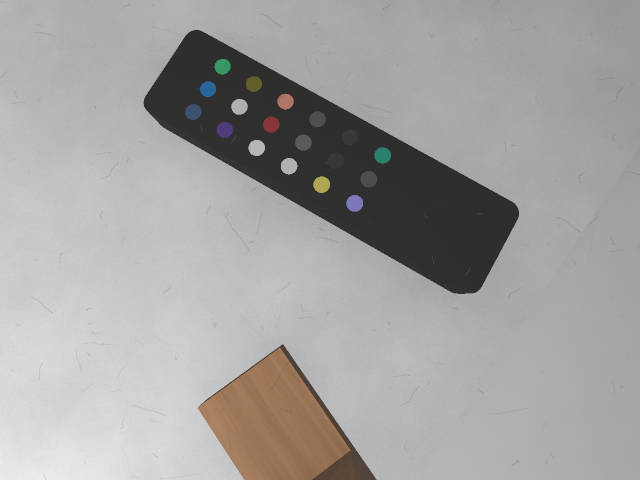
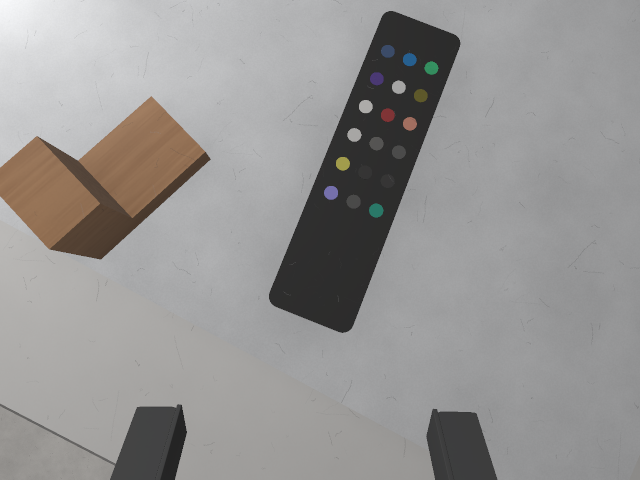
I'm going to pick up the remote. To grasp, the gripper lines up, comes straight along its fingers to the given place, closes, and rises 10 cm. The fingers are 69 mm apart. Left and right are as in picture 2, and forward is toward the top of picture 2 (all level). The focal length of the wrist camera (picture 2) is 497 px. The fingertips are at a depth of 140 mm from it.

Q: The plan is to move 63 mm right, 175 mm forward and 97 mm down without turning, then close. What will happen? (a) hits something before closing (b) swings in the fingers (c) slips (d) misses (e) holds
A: c

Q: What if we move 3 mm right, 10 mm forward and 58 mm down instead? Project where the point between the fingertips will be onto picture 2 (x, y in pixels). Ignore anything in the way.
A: (316, 360)

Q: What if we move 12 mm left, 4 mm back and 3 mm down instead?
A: (267, 431)

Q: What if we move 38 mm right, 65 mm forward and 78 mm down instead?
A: (392, 230)

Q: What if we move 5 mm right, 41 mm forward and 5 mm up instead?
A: (325, 273)

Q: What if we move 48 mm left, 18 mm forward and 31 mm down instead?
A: (171, 345)
